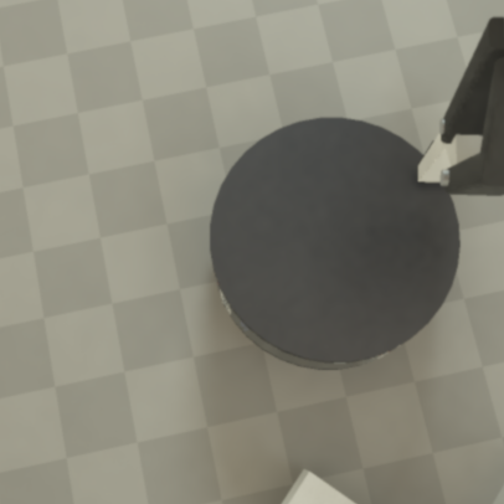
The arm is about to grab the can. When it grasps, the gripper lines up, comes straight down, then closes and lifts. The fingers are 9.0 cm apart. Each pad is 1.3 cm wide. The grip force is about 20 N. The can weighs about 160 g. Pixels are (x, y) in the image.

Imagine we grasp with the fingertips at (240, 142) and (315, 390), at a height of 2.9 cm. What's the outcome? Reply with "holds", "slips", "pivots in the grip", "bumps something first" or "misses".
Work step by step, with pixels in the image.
Way in: clear.
The fingers overlap it by 0.6 cm from their tips.
Width at the pads: 7.8 cm
Once gripped, the pads press on it about 25° from head-on.
Weight: about 160 g
Center of mass: (329, 246), 2.0 cm horizontally from the middle of where it's gripped
The pads can hold that.
Answer: holds
